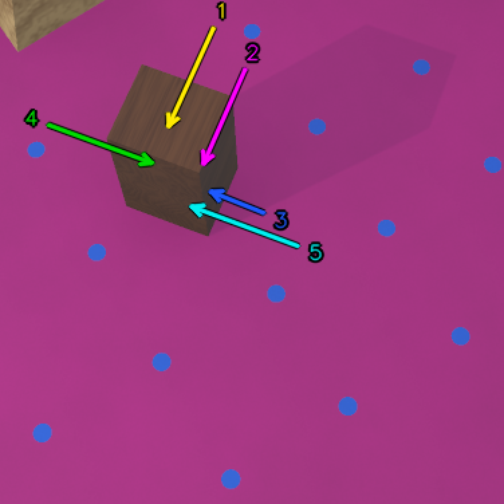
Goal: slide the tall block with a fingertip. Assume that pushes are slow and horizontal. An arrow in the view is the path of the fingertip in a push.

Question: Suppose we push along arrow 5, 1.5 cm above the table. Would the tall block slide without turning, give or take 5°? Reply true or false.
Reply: false
